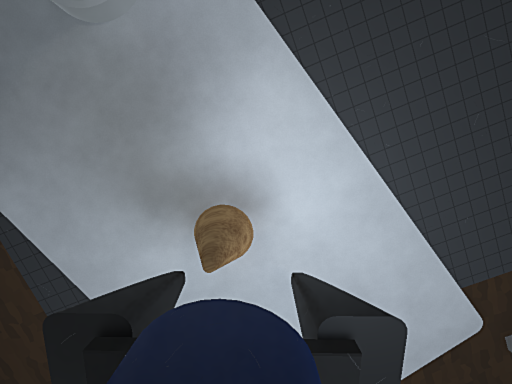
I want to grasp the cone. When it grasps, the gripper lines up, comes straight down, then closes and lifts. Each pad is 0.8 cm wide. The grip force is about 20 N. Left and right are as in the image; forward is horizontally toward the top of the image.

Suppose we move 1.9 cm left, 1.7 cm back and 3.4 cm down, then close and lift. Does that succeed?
No.

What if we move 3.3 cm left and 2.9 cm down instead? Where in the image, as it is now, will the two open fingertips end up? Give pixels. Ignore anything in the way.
(153, 254) and (239, 255)

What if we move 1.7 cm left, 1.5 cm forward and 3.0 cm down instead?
(175, 235) and (261, 236)
